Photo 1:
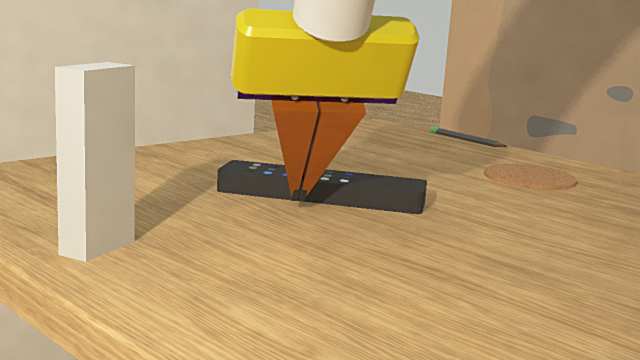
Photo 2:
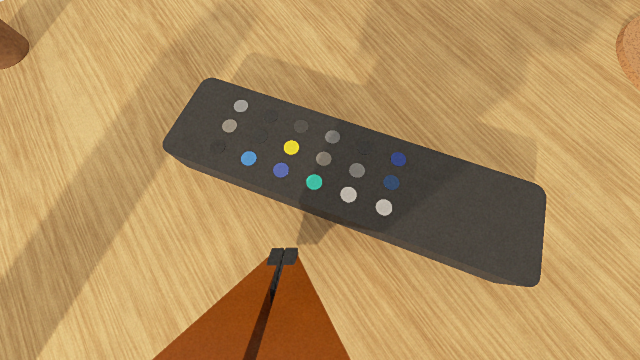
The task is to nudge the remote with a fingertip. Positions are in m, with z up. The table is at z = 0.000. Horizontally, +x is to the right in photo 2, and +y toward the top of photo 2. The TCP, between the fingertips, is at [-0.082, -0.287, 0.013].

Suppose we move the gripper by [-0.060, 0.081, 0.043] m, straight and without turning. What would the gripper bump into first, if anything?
Nothing
